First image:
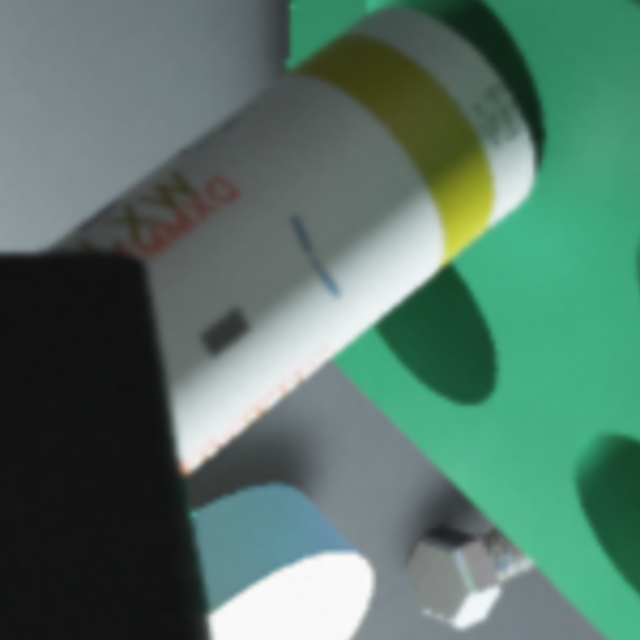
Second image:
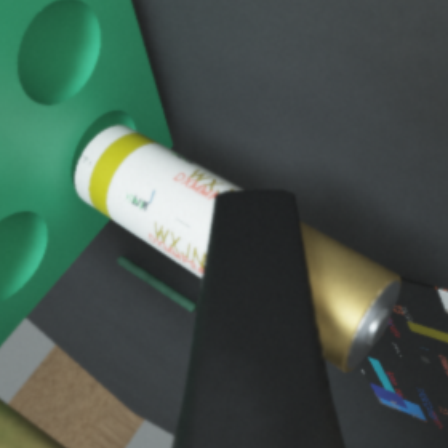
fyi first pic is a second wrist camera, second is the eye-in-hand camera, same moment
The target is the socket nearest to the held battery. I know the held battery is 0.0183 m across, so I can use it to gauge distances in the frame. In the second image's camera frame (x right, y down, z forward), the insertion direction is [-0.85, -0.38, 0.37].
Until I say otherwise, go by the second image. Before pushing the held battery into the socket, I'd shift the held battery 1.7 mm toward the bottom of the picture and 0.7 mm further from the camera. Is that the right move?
Not yet. That move goes the wrong way. Swing the held battery's back end 3° toward the top of the picture and 6° further from the camera, pivoting on its tip. Move the held battery 1.7 mm toward the top of the picture and 0.7 mm further from the camera. Then slide it straight in.
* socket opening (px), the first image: [451, 79]
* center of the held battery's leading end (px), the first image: [442, 106]
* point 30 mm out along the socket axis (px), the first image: [135, 261]
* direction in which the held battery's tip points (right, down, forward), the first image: [0.77, -0.55, 0.32]
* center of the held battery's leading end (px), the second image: [108, 164]
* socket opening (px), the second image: [104, 153]
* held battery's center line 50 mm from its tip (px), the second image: [300, 280]
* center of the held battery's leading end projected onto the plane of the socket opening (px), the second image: [99, 159]
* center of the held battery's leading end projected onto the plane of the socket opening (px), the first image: [467, 92]
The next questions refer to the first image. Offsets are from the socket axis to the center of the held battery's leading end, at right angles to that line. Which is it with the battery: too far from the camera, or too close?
Too close to the camera, 1.1 mm.
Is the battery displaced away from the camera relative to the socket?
No
